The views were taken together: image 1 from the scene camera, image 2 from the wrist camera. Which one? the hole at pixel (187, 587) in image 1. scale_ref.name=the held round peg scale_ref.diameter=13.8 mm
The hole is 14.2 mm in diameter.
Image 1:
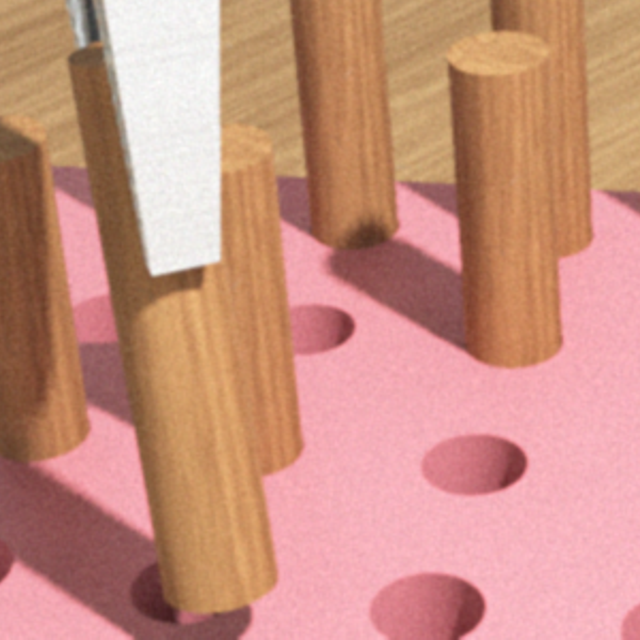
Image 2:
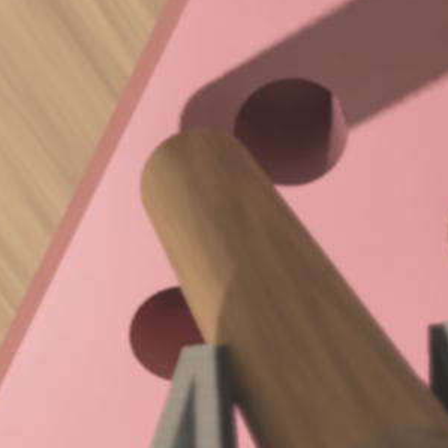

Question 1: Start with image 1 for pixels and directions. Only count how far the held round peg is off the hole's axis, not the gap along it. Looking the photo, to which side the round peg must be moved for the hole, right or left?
Left
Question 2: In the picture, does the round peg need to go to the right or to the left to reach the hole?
It needs to go to the left.
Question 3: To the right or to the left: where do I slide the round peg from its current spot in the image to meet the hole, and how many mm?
To the left, 4.2 mm
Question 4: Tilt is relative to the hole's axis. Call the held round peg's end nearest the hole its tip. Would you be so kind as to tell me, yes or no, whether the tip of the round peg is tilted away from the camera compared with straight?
No
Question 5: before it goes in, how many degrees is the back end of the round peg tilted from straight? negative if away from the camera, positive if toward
-10.7°
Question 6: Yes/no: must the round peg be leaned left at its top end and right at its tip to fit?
no
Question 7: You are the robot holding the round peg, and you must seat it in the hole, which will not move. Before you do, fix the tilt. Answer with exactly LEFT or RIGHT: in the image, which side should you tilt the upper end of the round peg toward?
RIGHT
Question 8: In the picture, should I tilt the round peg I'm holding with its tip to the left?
Yes
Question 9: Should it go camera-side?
No.
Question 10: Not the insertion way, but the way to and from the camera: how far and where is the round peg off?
11.2 mm too close to the camera
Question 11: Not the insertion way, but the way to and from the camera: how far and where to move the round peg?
11.2 mm farther from the camera
